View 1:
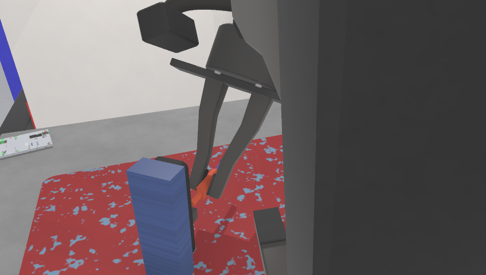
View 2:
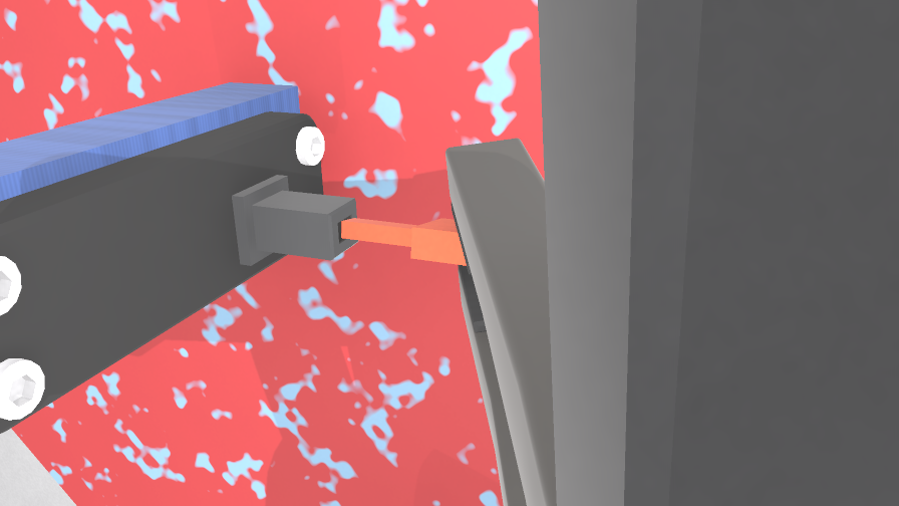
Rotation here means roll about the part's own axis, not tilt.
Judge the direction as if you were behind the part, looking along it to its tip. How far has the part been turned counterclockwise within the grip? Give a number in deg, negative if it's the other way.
-22
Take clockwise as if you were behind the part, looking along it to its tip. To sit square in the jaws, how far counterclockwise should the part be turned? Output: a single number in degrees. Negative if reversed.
+22
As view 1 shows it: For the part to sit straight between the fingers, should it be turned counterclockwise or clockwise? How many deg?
22 degrees clockwise
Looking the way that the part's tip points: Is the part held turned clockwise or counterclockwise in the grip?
Clockwise
